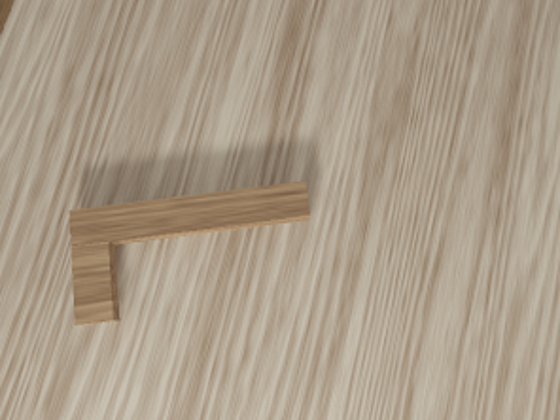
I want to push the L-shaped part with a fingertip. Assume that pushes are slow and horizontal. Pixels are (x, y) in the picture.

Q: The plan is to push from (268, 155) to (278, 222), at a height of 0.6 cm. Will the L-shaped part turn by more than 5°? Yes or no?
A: Yes
